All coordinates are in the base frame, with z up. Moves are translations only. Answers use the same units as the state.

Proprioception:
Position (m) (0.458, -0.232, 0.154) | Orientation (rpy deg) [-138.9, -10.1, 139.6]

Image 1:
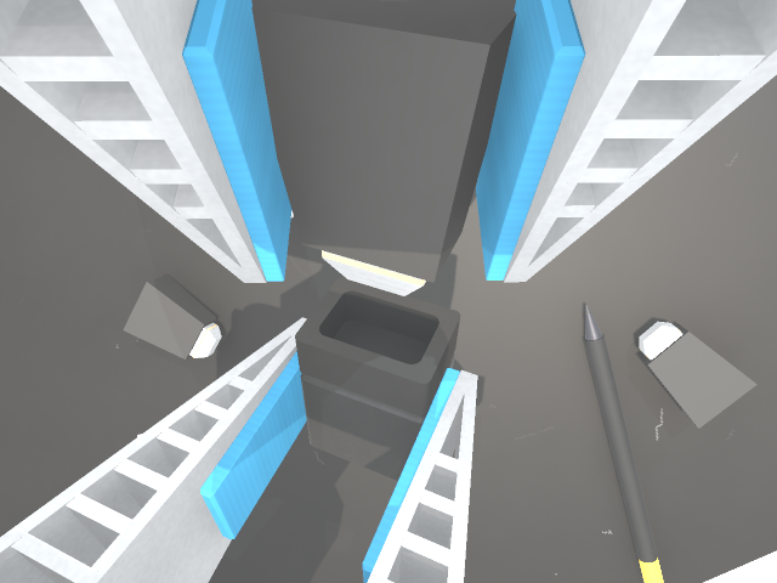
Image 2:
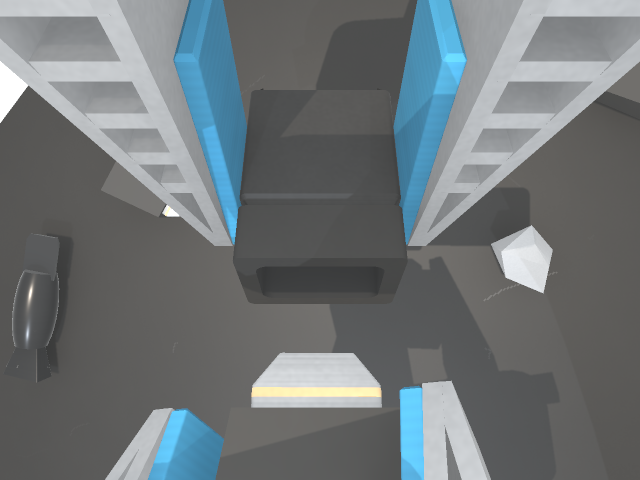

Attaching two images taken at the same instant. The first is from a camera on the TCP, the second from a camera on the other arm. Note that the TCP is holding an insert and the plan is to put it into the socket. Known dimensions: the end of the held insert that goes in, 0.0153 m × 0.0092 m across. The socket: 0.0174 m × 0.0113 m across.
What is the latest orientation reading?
[-138.9, -10.1, 139.6]

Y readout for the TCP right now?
-0.232 m
